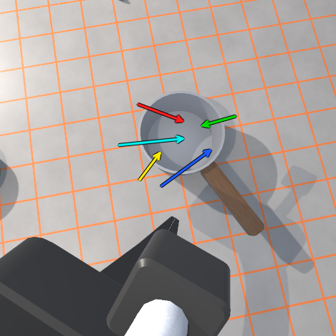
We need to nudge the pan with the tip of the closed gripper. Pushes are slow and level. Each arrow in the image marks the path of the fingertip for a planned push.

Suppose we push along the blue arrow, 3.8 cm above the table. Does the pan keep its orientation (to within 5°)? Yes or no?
No
